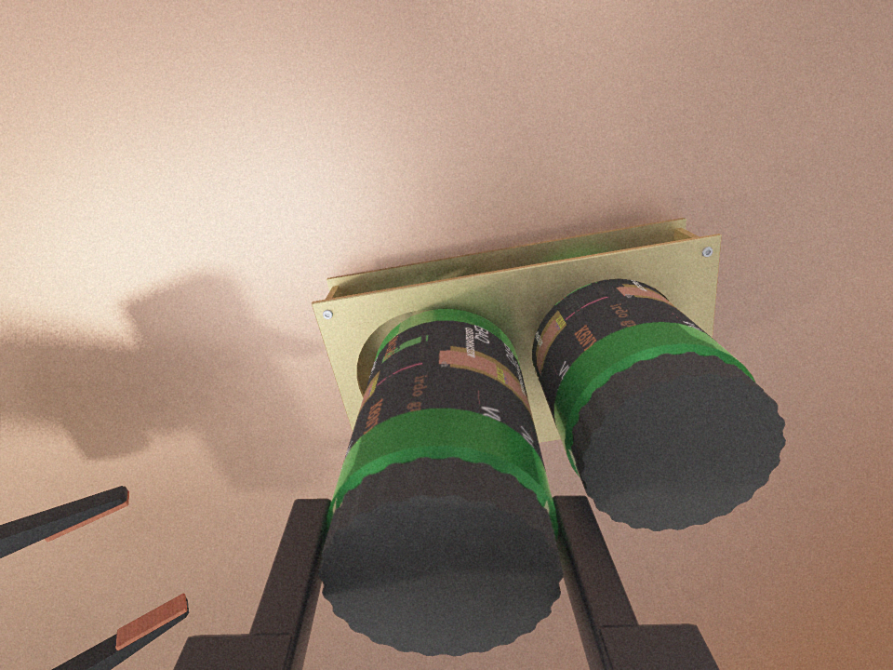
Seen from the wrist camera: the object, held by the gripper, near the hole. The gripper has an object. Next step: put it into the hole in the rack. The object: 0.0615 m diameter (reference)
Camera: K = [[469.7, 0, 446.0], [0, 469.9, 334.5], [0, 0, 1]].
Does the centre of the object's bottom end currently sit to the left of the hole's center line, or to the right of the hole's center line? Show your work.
Leading end at (446,373), hole at (429,376)
Gap along the axis ≈ 2.3 mm
Pushed straight in, it lands at (446,370)
Its miss has a component of 17.6 px to the right
Scale that way ≈ 2.32 px/mm
Offset = 17.6 / 2.32 = 7.6 mm
Answer: Right

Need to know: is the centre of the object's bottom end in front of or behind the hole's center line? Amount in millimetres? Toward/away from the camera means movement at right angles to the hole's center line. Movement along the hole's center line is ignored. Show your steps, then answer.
Leading end at (446,373), hole at (429,376)
Gap along the axis ≈ 2.3 mm
Pushed straight in, it lands at (446,370)
Its miss has a component of 6.0 px toward the viewer
Scale that way ≈ 2.0 px/mm
Offset = 6.0 / 2.0 = 3.0 mm
Answer: In front, 3.0 mm
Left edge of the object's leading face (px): (379,372)
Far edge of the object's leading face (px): (446,427)
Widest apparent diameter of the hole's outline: 144 px
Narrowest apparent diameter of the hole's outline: 124 px
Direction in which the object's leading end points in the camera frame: [0.02, -0.45, 0.89]
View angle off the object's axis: 31°
